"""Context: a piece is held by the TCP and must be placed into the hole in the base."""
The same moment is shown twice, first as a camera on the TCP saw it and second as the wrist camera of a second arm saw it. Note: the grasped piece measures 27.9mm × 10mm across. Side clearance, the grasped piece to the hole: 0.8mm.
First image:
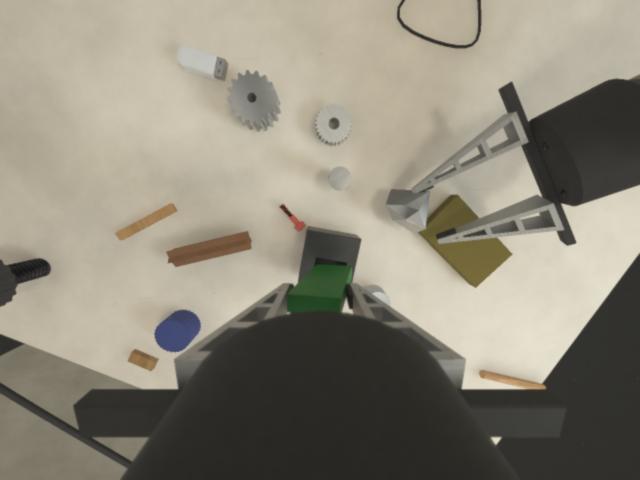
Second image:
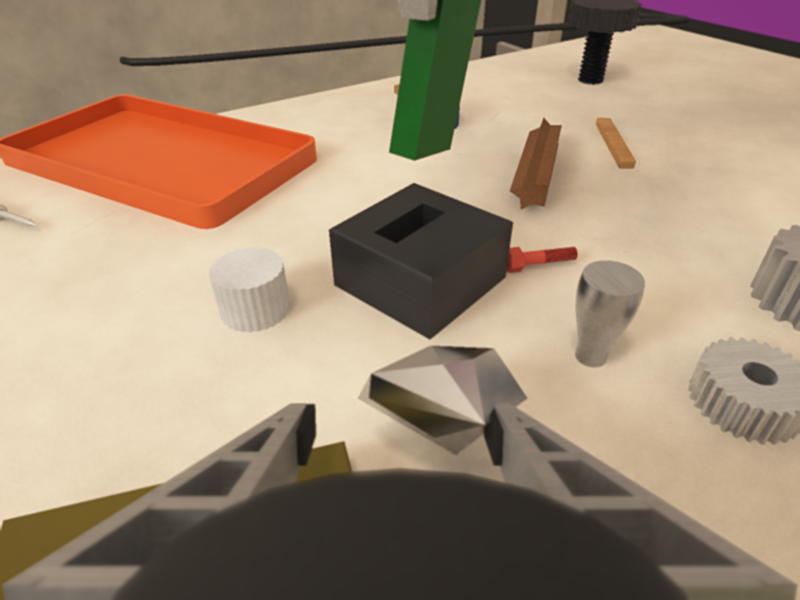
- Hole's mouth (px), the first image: (330, 265)
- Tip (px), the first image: (334, 271)
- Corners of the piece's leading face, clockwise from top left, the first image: (317, 264), (351, 266), (351, 278), (316, 276)
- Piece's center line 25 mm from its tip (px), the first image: (328, 280)
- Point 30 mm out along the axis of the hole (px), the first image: (332, 276)
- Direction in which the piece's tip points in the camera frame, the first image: [0.21, -0.12, 0.97]
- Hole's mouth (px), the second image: (410, 222)
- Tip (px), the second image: (421, 151)
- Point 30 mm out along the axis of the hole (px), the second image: (410, 149)
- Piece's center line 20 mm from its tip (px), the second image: (431, 91)
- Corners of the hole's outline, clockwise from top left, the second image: (373, 232), (422, 203), (445, 212), (396, 243)
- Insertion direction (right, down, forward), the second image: [0.01, 0.78, 0.63]
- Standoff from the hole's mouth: 0.0306 m
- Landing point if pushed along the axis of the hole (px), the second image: (419, 226)
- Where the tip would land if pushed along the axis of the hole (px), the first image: (331, 261)
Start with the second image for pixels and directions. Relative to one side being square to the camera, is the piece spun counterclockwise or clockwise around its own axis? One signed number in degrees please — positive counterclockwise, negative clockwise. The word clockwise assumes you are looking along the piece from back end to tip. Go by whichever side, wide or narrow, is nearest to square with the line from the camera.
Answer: -25.5
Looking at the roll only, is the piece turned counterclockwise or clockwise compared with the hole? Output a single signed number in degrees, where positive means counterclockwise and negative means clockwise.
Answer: +10.4
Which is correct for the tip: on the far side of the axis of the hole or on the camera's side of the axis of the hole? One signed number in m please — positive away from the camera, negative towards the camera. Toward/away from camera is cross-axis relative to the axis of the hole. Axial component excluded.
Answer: -0.0030
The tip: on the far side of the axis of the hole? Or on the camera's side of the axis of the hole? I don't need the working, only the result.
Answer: Camera's side
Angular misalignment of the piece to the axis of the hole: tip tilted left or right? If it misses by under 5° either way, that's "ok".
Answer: Left
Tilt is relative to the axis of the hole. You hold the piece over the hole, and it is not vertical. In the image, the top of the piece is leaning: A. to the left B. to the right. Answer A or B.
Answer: B
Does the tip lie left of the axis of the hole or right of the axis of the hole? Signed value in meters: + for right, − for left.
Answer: +0.0035
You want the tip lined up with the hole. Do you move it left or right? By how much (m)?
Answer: 0.0035 m left
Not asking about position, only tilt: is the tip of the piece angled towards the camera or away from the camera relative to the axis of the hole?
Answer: Towards
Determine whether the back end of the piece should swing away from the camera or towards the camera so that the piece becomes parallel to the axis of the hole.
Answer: Towards
